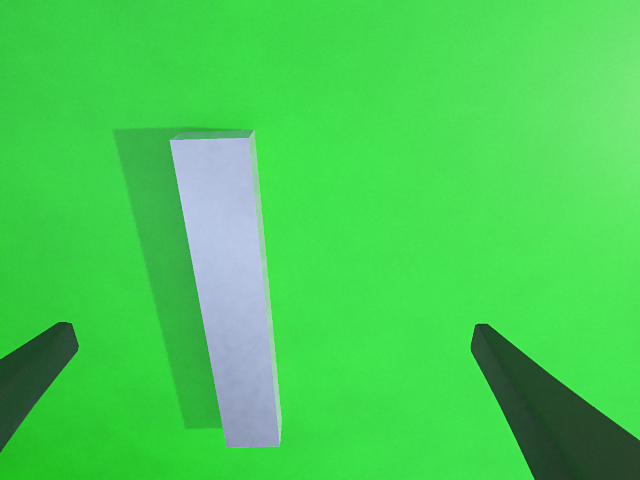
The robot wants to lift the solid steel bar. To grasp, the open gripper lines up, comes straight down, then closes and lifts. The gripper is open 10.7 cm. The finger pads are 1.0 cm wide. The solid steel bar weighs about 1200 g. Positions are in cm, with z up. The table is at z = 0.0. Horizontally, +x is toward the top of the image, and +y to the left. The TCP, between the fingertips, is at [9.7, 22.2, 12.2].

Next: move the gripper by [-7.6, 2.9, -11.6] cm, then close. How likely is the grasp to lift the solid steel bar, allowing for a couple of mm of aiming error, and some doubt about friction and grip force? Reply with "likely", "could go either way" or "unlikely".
likely
